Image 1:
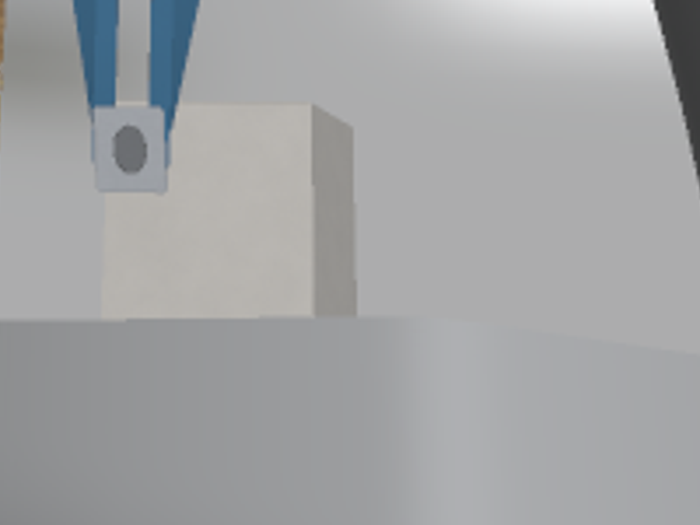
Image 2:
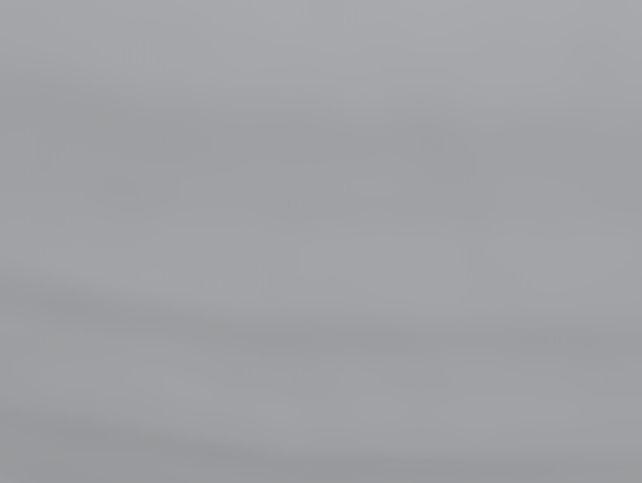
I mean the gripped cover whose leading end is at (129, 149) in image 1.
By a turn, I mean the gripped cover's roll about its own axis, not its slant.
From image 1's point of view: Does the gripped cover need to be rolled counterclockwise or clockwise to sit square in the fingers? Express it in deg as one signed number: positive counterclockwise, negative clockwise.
-4

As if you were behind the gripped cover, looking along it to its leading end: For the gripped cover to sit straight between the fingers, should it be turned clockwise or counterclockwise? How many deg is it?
counterclockwise, 4°

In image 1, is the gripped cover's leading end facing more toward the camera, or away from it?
toward
